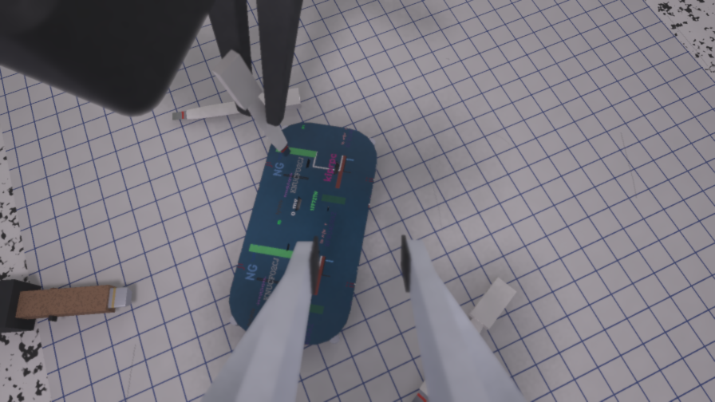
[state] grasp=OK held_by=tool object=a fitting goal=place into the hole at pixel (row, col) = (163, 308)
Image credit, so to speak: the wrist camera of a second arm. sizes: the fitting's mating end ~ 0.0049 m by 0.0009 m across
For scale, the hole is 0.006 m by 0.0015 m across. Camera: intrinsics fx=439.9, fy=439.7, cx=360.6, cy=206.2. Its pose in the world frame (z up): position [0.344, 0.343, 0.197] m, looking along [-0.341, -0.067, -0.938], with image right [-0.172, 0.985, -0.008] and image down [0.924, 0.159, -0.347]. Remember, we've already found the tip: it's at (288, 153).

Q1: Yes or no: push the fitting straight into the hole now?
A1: No. Tilt the fitting's rear end 8° right and 3° to the near side, pivoting on its tip. Roll it 29° counterclockwise, as seen from its rear end. Shift the fitting 8 mm right and 6 mm to the near side. Then push it straight in.
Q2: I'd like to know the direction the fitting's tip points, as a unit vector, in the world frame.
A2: [-0.02, 0.16, -0.99]
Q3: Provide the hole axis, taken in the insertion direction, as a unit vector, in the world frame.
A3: [0.00, 0.00, -1.00]
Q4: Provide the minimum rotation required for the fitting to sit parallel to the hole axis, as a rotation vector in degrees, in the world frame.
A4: [-9, -1, 0]
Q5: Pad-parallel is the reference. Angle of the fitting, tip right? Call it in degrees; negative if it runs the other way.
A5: 13
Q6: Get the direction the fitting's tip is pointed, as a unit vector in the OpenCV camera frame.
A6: [0.16, 0.35, 0.92]
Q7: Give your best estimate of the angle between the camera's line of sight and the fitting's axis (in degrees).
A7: 33°
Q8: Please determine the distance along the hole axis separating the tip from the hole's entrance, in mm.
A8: 5 mm
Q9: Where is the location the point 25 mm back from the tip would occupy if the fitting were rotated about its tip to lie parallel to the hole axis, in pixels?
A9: (279, 129)
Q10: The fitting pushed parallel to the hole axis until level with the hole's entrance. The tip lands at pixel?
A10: (289, 158)
